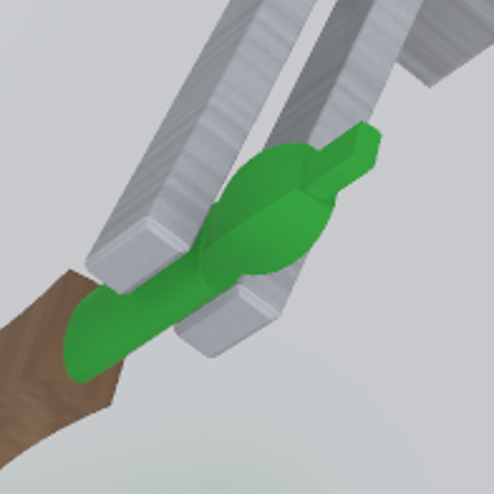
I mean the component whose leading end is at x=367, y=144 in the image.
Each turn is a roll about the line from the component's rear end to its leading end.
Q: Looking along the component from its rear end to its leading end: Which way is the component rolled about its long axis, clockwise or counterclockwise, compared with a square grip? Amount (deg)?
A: 10 degrees clockwise
